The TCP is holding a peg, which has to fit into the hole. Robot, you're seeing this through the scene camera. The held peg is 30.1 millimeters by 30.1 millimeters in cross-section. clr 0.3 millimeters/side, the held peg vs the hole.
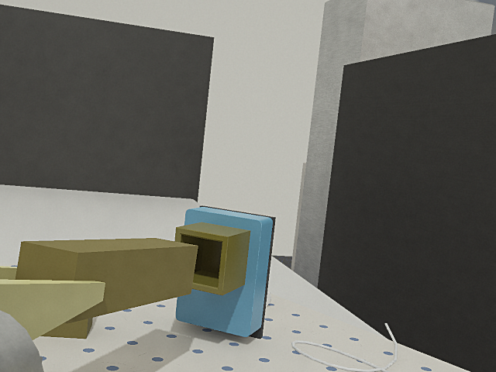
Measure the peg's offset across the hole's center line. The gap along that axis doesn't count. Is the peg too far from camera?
Yes
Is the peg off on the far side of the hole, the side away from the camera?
Yes
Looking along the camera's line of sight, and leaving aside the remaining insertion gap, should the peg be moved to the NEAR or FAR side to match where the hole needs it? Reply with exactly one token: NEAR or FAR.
NEAR
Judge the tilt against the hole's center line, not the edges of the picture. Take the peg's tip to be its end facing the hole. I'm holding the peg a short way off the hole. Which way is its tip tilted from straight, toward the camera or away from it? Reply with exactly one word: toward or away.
away
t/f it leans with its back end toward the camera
true
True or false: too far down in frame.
False
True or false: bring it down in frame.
True
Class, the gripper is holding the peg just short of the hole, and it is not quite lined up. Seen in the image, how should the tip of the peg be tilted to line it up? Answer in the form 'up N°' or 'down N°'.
up 5°
